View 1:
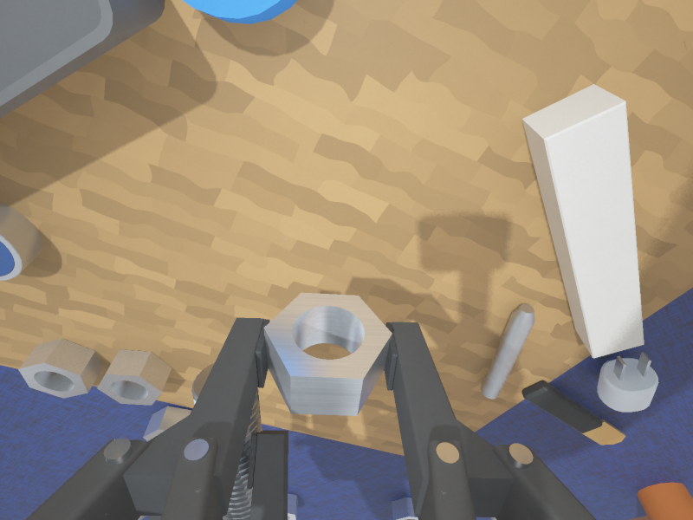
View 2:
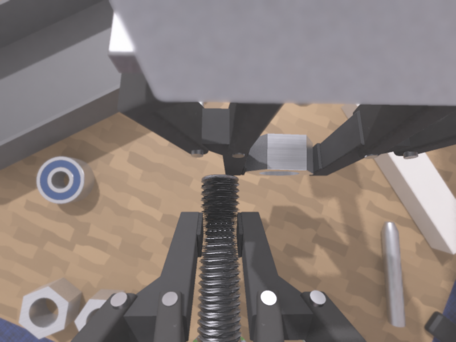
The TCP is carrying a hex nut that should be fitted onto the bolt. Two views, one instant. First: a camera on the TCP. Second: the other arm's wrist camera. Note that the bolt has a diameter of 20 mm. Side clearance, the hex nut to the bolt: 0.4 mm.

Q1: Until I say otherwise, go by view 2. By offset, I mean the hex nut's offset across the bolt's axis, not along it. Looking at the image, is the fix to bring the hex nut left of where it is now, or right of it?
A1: The fix is to bring it left.

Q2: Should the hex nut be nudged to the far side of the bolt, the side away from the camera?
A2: No

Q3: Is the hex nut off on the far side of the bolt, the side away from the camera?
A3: Yes

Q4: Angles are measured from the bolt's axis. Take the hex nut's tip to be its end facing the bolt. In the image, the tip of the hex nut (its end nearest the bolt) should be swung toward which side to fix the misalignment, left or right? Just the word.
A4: right

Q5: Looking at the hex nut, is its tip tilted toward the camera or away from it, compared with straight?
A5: away

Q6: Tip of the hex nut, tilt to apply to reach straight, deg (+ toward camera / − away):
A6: 7°
